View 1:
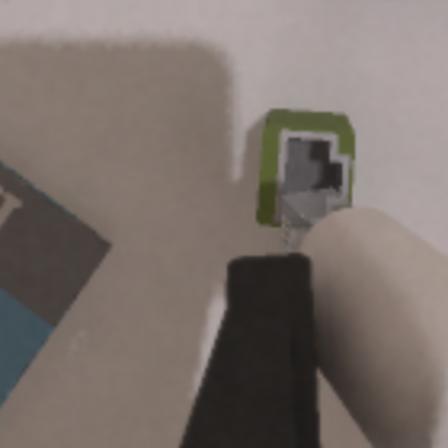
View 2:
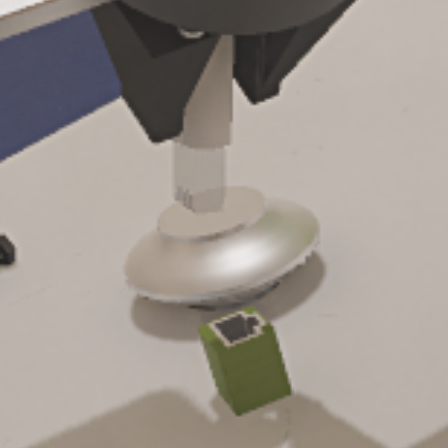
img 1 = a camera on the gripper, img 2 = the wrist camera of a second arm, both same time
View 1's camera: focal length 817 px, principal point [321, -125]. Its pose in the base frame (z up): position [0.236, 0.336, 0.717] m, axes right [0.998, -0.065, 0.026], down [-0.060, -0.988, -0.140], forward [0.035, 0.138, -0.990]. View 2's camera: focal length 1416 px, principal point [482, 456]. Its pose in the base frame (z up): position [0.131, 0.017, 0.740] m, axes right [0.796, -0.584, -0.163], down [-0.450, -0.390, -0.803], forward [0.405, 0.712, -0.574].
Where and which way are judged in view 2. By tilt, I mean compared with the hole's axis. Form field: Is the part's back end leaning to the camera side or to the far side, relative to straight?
The back end leans 3° to the far side.
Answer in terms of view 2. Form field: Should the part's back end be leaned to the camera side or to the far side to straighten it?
The back end should be leaned 3° to the camera side.
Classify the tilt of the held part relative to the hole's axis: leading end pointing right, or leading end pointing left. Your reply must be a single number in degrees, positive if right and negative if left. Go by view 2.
-17
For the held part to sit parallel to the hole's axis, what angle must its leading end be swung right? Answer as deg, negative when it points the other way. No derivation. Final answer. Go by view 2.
17
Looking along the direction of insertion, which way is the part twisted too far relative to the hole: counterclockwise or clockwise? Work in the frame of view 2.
counterclockwise
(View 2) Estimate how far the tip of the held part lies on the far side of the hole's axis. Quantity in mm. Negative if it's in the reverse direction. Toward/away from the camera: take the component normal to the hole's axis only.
-0.2
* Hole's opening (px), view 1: [306, 177]
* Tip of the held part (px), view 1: [308, 240]
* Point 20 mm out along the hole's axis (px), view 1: [307, 210]
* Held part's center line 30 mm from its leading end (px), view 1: [414, 348]
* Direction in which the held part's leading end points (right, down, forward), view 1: [-0.32, 0.11, 0.94]
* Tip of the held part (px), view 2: [197, 205]
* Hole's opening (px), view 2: [235, 328]
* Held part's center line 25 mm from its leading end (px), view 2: [198, 94]
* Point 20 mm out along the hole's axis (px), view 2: [212, 254]
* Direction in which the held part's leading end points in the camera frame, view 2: [-0.11, 0.88, 0.46]
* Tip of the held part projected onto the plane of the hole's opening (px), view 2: [235, 328]
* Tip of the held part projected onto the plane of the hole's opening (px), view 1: [305, 178]
